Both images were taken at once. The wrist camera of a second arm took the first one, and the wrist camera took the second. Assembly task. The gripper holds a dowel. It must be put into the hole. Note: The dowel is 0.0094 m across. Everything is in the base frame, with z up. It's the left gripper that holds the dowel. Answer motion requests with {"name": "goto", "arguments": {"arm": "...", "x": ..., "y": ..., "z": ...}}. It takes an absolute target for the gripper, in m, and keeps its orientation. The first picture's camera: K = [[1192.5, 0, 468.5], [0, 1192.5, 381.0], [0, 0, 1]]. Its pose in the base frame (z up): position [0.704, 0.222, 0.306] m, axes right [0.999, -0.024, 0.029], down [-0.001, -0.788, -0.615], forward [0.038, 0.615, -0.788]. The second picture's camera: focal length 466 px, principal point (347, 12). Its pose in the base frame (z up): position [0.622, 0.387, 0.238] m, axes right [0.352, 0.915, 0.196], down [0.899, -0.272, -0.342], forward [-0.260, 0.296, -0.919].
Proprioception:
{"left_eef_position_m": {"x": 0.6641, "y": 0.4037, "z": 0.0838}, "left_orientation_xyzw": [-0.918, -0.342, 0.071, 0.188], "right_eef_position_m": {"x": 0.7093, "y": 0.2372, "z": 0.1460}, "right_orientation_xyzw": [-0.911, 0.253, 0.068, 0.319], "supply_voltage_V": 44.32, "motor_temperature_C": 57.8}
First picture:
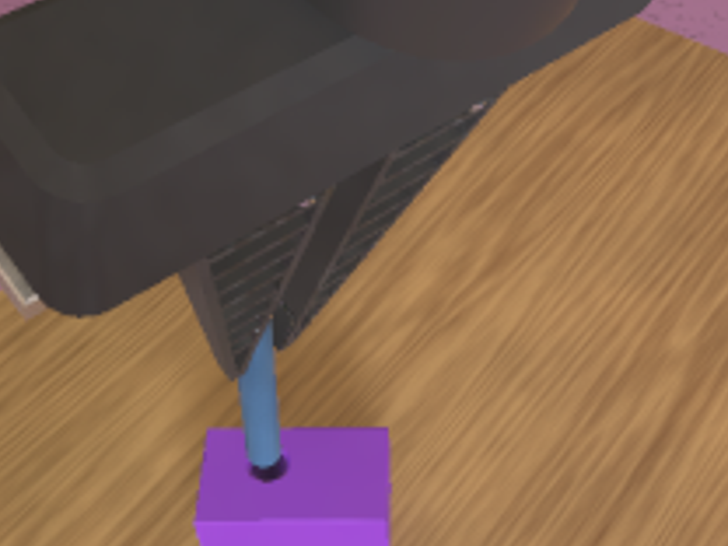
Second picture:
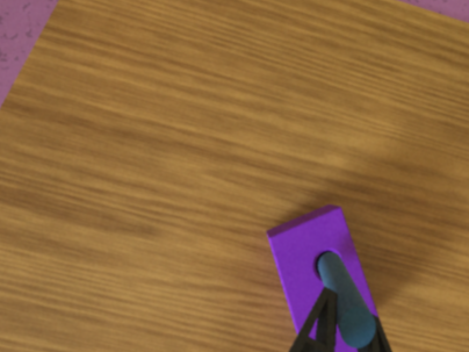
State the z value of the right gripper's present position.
0.1460

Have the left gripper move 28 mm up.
{"name": "goto", "arguments": {"arm": "left", "x": 0.6641, "y": 0.4037, "z": 0.1118}}
